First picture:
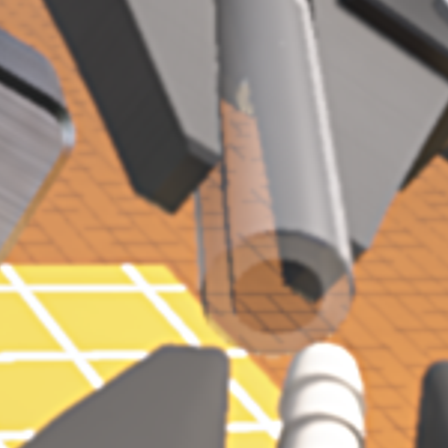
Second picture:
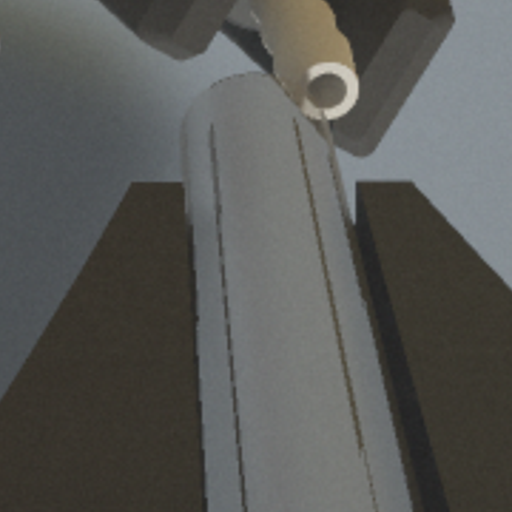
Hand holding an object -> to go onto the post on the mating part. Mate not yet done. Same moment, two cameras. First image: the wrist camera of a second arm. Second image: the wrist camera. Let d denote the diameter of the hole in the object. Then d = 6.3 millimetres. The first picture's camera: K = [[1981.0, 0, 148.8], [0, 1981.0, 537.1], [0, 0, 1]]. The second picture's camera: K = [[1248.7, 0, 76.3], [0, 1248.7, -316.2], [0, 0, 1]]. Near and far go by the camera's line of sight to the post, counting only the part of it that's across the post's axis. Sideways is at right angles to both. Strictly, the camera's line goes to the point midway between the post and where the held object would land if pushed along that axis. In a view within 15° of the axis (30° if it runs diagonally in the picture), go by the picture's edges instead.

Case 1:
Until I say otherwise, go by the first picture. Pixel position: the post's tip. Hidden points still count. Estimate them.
(321, 373)
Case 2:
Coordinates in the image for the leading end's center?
(277, 296)
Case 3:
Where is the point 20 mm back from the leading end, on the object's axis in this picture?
(259, 140)
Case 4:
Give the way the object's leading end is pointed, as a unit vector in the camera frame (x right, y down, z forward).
[0.02, 0.67, -0.74]
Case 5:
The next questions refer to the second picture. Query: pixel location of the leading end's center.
(254, 136)
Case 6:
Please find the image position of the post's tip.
(326, 91)
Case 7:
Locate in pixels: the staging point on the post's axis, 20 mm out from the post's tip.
(421, 298)
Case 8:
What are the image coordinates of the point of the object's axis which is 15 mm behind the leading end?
(277, 294)
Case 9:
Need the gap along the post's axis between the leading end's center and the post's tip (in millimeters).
2
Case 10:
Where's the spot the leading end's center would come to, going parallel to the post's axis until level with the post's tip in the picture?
(249, 123)
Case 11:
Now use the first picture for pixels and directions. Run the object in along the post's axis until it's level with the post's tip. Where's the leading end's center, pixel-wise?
(277, 309)
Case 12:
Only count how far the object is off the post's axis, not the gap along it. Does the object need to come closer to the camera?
No.
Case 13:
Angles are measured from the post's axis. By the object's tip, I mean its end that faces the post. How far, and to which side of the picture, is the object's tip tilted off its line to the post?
5.1° to the right
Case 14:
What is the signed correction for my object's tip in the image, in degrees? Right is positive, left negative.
-5.1°
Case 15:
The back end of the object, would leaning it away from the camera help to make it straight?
Yes
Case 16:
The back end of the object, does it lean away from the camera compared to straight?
No
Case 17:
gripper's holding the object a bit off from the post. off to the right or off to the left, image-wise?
to the left
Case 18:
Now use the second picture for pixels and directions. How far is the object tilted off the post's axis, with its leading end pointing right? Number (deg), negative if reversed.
+6.2
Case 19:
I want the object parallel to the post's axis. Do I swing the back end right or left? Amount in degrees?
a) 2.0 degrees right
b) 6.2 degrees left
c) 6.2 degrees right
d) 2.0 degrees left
c
